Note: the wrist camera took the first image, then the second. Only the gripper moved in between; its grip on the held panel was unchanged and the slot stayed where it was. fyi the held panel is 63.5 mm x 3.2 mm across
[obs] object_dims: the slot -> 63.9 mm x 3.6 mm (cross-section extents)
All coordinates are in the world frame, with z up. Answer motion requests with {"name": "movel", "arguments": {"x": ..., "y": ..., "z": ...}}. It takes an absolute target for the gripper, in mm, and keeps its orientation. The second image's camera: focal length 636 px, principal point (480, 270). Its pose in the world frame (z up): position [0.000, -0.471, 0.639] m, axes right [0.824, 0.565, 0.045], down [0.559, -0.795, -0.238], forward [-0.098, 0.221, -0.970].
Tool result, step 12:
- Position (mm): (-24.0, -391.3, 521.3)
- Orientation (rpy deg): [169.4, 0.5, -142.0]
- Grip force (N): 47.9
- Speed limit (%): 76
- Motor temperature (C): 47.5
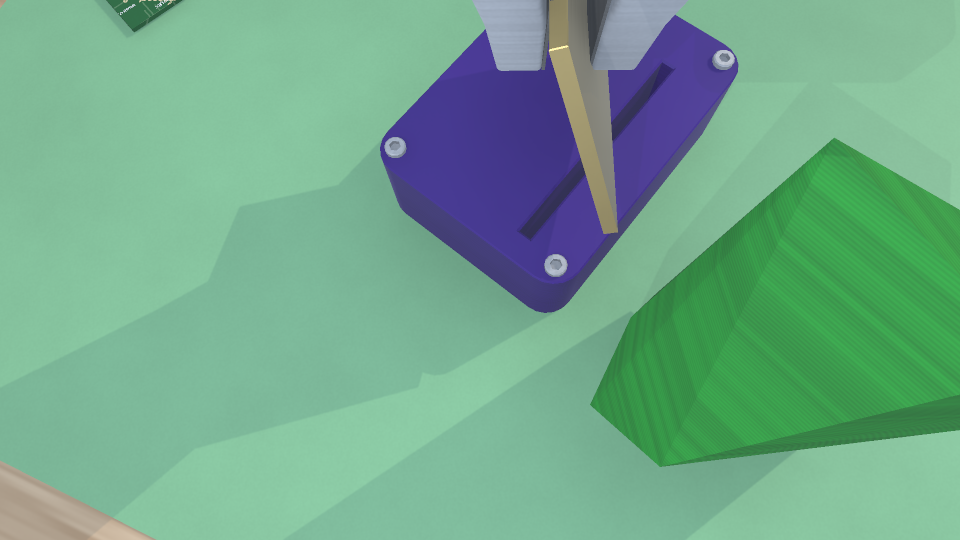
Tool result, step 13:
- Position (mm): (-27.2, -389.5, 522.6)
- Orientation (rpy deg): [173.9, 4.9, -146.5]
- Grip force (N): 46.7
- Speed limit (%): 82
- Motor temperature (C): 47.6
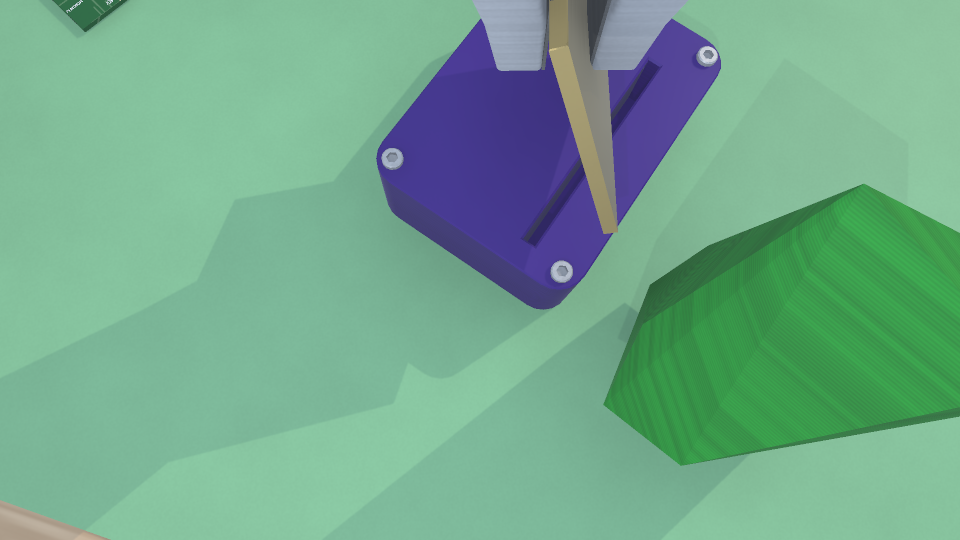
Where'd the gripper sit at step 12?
(-24.0, -391.3, 521.3)

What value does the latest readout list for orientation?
[173.9, 4.9, -146.5]
